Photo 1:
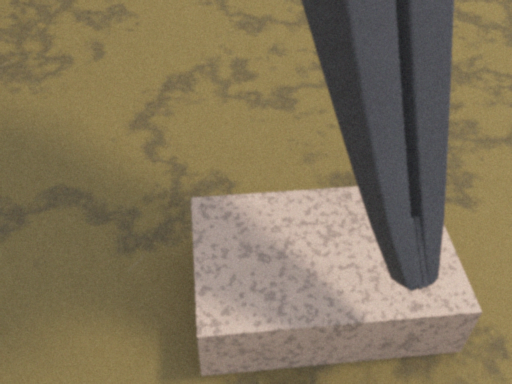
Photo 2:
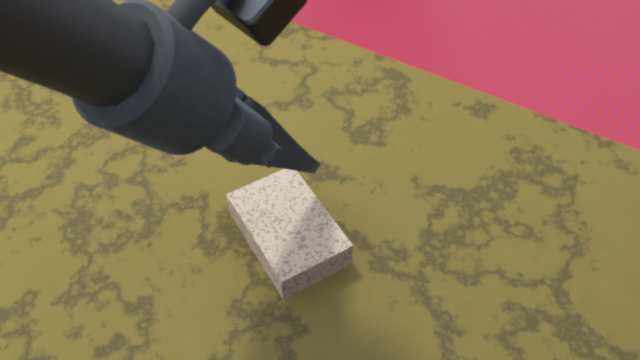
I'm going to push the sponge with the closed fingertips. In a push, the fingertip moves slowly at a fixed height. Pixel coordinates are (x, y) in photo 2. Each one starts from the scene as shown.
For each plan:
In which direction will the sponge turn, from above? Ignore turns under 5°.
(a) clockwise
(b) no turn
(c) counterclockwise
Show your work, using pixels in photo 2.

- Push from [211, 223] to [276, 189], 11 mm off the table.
Center of mass: [288, 228]
Looking along the push, its line passes 41 mm left of the center of mass.
Pushing on the left turns it clockwise.
Answer: a

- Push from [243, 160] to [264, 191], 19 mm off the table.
Center of mass: [288, 228]
The line of the push goes through the center of mass.
That leaves almost no lever to turn it.
Answer: b

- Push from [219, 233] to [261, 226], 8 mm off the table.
Center of mass: [288, 228]
Looking along the push, its line passes 10 mm left of the center of mass.
Pushing on the left turns it clockwise.
Answer: a

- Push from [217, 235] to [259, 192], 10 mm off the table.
Center of mass: [288, 228]
Looking along the push, its line passes 43 mm left of the center of mass.
Pushing on the left turns it clockwise.
Answer: a

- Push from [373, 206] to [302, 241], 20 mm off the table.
Center of mass: [288, 228]
Looking along the push, its line passes 20 mm left of the center of mass.
Pushing on the left turns it clockwise.
Answer: a

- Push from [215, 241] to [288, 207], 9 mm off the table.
Center of mass: [288, 228]
Looking along the push, its line passes 21 mm left of the center of mass.
Pushing on the left turns it clockwise.
Answer: a
